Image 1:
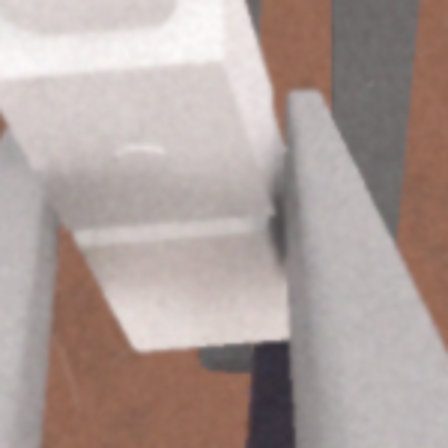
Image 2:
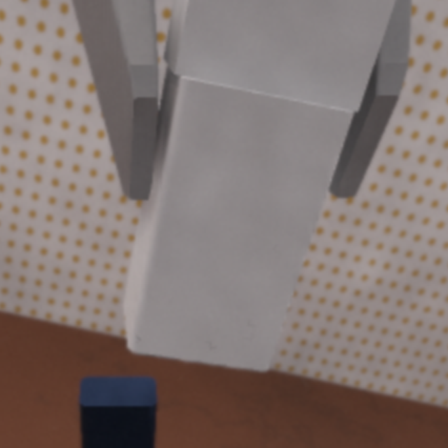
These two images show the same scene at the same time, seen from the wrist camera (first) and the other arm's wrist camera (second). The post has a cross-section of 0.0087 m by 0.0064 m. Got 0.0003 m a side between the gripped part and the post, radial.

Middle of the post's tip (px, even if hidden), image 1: (309, 249)
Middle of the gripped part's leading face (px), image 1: (218, 273)
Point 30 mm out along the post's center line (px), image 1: (329, 92)
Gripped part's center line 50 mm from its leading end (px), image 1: (110, 14)
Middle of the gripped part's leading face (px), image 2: (192, 337)
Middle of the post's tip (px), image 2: (118, 391)
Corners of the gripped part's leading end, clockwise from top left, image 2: (122, 304), (247, 324), (269, 374), (128, 353)
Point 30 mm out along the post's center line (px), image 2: (118, 80)
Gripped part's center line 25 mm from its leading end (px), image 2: (256, 82)
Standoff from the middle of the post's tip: 4 mm
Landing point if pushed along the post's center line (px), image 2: (189, 371)
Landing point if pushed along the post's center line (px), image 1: (217, 293)

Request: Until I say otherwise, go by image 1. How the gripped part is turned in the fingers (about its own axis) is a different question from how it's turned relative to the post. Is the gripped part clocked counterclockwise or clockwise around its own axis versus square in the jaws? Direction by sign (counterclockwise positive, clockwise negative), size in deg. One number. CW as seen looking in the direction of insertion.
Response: 0.3

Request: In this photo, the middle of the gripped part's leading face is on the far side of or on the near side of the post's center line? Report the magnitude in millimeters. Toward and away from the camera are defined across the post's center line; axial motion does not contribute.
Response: Near side, 5 mm

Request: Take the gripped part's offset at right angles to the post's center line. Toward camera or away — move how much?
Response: 5 mm away from the camera.

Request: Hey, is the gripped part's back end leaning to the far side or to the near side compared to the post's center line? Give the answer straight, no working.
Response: Near side

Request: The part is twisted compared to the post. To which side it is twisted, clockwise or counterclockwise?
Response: Counterclockwise

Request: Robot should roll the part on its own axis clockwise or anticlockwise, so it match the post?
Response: clockwise

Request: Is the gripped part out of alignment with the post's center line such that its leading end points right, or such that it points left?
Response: Right

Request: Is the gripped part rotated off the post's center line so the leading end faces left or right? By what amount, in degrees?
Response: Right, 9.7 deg

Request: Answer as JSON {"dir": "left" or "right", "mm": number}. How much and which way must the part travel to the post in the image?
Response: {"dir": "right", "mm": 8}

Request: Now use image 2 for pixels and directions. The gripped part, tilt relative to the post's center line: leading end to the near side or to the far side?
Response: Near side

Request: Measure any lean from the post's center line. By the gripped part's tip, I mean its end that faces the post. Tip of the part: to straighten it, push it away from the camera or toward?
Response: Away
